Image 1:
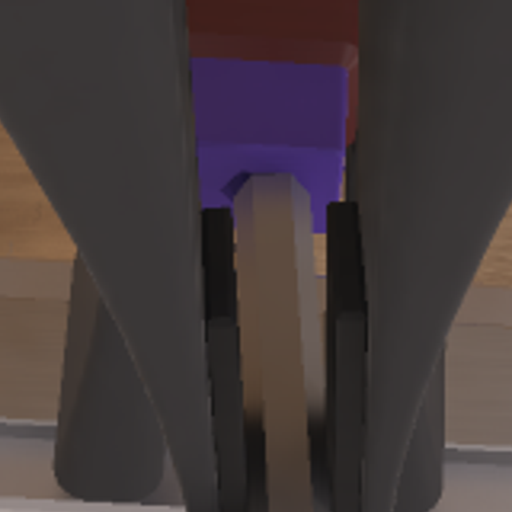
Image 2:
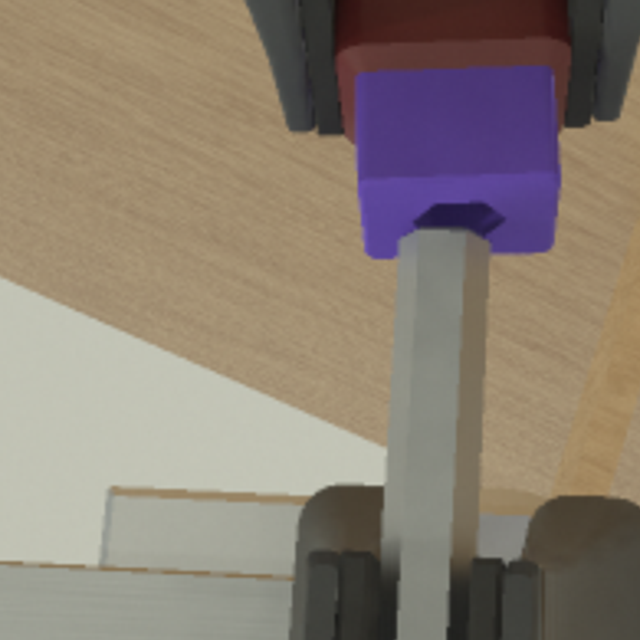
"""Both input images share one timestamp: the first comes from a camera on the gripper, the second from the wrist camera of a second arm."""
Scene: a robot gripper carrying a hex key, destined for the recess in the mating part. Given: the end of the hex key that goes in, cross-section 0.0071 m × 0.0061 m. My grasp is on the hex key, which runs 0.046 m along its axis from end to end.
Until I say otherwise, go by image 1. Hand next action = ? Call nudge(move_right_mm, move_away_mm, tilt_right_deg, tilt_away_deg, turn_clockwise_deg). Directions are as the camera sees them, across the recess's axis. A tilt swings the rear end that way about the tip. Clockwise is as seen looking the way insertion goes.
nudge(-1.1, 1.0, -5, 9, 3)
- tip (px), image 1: [271, 193]
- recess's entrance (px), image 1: [259, 192]
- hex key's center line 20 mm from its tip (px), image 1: [281, 366]
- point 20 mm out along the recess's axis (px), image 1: [248, 383]
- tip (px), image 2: [445, 235]
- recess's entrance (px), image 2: [459, 221]
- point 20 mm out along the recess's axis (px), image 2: [470, 473]
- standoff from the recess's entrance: 0.7 mm
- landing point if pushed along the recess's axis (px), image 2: [444, 227]
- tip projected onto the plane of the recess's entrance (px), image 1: [271, 186]
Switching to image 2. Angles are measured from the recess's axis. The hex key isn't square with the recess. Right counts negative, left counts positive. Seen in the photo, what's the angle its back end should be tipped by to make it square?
-5°
